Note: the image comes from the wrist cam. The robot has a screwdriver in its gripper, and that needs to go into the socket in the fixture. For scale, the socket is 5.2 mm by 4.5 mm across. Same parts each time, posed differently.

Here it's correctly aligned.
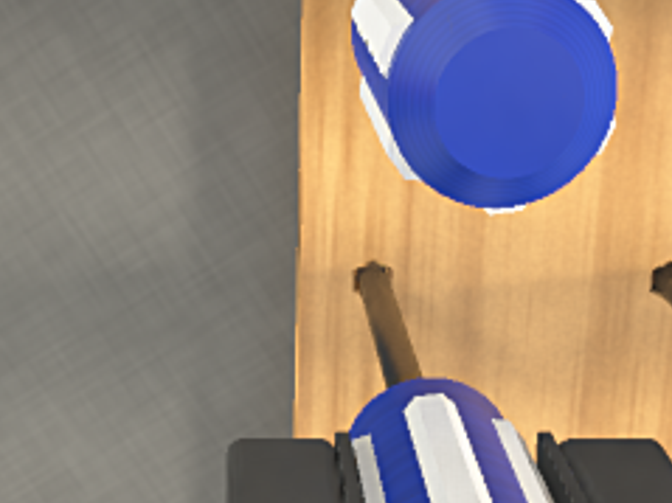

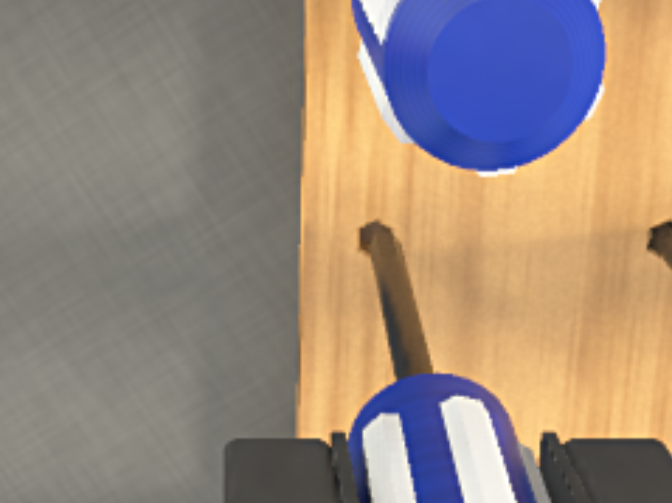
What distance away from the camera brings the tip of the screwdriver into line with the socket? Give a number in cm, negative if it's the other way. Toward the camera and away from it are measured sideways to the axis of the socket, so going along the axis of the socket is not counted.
0.10
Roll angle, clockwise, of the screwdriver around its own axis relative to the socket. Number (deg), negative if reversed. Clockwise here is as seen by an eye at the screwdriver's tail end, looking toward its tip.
22
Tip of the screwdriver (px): [384, 244]

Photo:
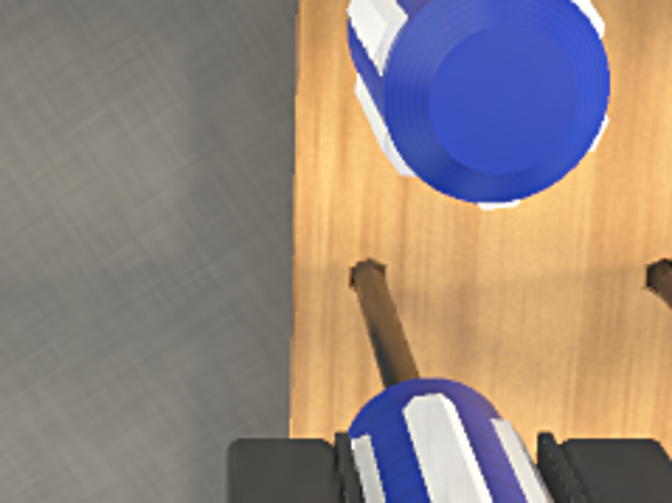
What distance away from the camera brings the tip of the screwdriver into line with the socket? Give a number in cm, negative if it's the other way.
0.01
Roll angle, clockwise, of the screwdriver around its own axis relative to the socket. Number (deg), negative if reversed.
0
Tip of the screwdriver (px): [369, 281]

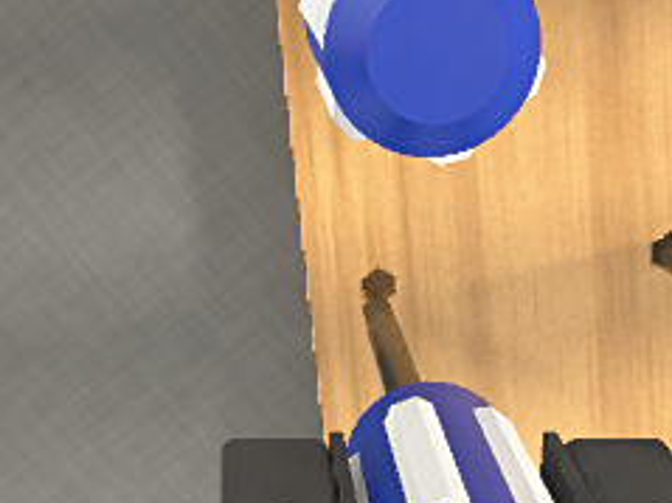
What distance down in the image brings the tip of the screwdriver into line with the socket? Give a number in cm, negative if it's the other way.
-0.18
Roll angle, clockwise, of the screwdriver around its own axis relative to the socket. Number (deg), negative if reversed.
-8
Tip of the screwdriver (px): [376, 310]

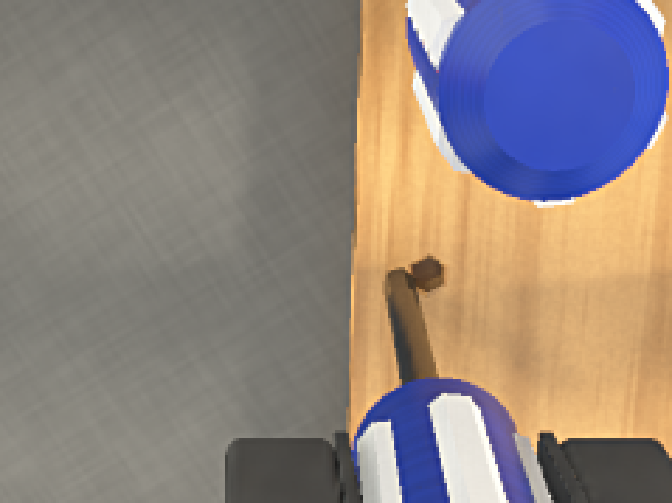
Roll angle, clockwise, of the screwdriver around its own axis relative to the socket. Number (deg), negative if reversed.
13
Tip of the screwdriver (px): [398, 281]

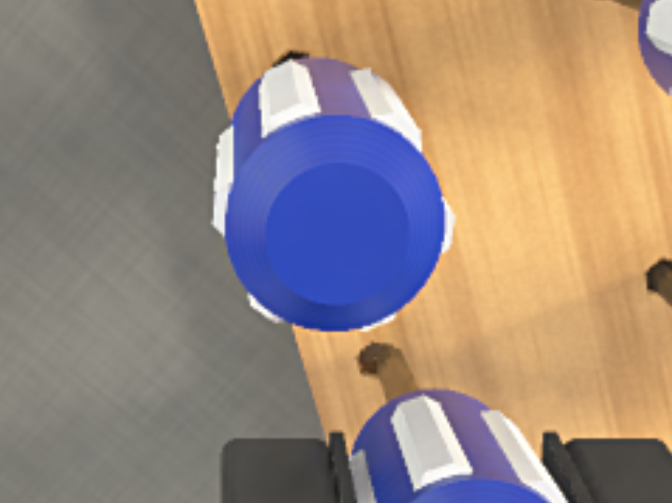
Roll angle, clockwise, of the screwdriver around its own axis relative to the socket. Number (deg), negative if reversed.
5
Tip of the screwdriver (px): [388, 359]

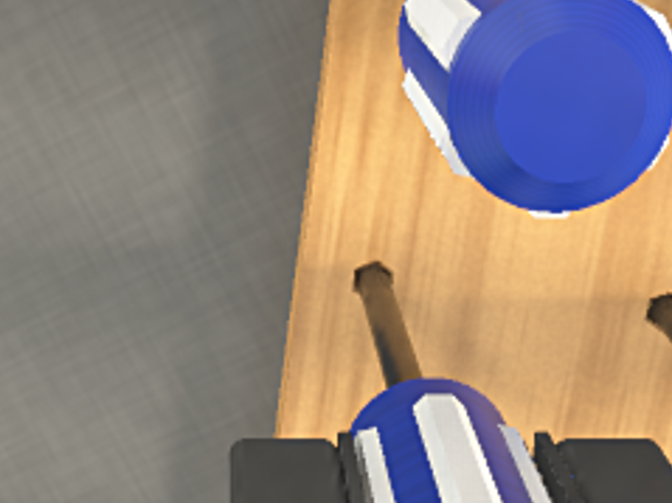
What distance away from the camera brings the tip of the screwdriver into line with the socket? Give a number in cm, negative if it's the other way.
0.00
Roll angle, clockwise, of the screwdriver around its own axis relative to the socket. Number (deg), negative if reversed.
0
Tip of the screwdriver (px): [373, 281]

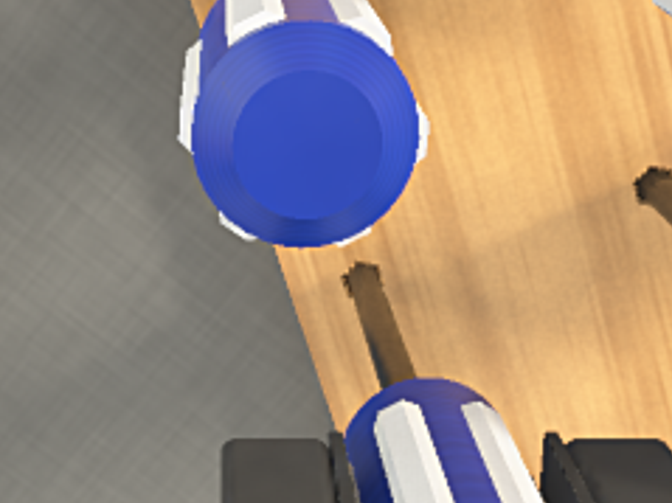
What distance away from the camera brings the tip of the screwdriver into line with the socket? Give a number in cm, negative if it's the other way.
0.02
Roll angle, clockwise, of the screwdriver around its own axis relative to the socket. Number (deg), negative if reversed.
-3
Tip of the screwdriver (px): [363, 280]
